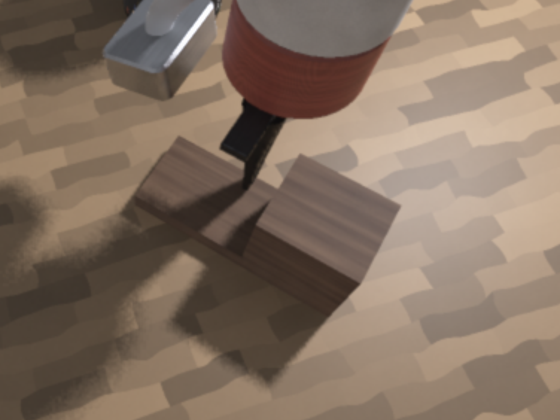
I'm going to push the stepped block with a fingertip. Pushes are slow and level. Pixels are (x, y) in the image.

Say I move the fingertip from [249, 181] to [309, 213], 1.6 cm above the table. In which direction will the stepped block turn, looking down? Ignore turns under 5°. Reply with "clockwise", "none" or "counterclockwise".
clockwise
